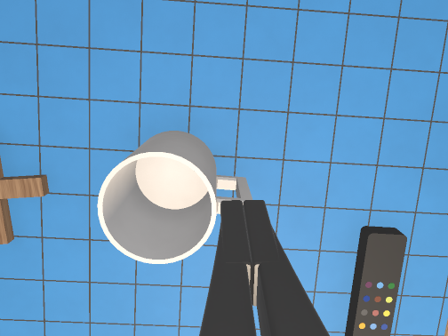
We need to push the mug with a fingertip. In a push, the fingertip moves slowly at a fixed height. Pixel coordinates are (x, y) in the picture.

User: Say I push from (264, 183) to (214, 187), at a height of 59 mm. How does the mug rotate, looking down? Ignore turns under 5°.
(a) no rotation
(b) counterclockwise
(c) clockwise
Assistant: a
